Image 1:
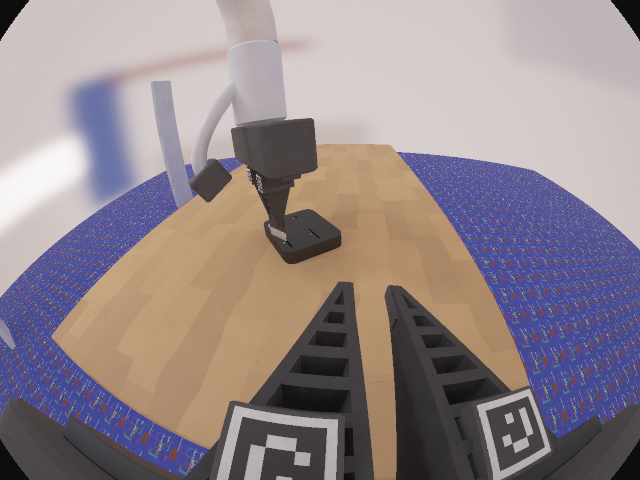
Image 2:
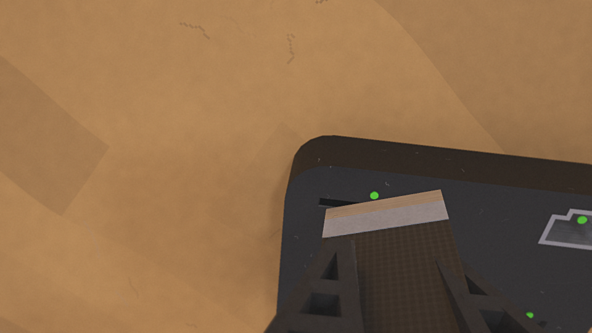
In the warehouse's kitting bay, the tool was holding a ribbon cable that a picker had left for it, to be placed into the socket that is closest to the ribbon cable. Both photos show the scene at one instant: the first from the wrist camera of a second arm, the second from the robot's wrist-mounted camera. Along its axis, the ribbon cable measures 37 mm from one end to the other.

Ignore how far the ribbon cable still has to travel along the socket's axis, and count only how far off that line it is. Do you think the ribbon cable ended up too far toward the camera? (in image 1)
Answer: Yes
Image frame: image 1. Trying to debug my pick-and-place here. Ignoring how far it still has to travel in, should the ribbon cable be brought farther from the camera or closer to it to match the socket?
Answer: Farther
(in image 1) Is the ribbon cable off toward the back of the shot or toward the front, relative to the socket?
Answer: Toward the front
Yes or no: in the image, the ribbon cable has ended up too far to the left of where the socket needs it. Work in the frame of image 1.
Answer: Yes
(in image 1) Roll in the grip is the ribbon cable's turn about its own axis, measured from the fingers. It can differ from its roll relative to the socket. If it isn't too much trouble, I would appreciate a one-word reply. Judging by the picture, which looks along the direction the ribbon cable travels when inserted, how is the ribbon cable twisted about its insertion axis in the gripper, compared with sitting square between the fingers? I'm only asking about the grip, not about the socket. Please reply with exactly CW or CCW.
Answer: CCW
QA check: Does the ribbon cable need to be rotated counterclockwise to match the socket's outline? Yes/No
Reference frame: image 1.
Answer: No
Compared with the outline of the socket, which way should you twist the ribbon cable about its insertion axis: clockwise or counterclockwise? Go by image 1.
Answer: Twist it clockwise.
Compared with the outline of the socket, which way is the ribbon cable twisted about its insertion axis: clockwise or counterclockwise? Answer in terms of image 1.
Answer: It's twisted counterclockwise.
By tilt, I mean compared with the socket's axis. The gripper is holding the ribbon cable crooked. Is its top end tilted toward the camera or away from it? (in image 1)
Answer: toward
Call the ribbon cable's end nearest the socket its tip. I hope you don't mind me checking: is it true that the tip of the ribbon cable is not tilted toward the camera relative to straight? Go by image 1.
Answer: Yes
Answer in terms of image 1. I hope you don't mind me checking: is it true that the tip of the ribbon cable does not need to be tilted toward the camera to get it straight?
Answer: No
